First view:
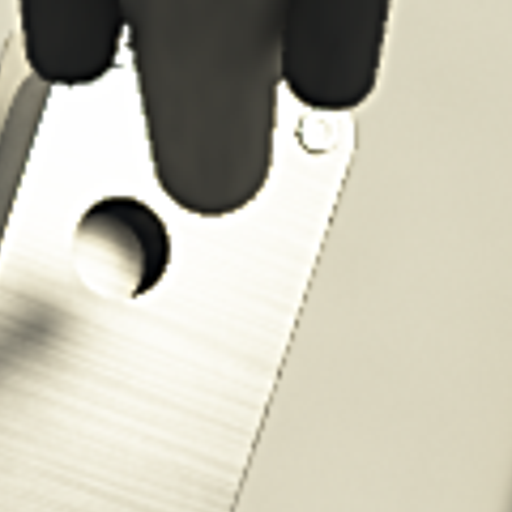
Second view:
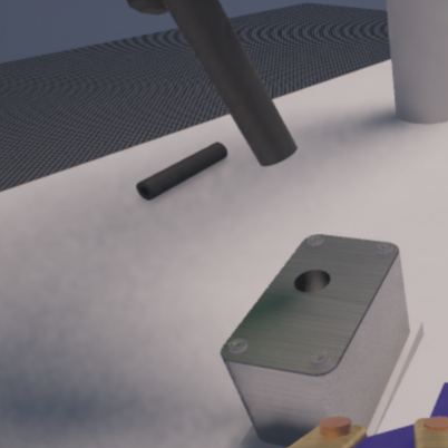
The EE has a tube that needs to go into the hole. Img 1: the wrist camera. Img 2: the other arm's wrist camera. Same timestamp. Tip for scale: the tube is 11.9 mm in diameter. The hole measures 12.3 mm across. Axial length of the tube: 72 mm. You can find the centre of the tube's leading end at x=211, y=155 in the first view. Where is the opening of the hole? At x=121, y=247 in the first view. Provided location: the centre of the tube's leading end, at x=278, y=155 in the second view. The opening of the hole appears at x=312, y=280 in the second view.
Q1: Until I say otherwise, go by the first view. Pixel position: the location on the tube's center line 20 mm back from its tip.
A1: x=209, y=103
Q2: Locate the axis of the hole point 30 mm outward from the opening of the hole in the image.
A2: x=184, y=212
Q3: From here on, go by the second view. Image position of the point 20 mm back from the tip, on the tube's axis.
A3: x=240, y=88
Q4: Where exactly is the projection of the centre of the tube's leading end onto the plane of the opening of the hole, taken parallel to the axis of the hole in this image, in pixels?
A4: x=310, y=274
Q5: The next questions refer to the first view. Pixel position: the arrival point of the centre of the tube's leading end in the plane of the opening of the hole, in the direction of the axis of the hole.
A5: x=115, y=216
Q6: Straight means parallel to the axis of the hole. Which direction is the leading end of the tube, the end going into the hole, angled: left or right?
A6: right
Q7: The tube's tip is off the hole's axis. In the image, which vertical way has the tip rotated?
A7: Down
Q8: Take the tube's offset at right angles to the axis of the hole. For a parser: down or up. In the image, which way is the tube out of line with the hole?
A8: up
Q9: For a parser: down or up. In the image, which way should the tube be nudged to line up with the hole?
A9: down
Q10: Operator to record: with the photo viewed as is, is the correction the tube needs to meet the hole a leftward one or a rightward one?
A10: Rightward
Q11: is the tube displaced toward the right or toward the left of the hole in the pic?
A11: toward the left
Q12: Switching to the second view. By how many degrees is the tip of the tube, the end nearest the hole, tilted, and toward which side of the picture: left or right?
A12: 14° to the right
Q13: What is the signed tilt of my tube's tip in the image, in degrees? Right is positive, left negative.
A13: 14°
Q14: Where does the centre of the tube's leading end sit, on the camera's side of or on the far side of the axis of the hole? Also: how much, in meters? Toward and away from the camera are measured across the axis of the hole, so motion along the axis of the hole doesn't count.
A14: 0.0036 m to the far side
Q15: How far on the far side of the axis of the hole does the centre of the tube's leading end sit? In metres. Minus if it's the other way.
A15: 0.0036
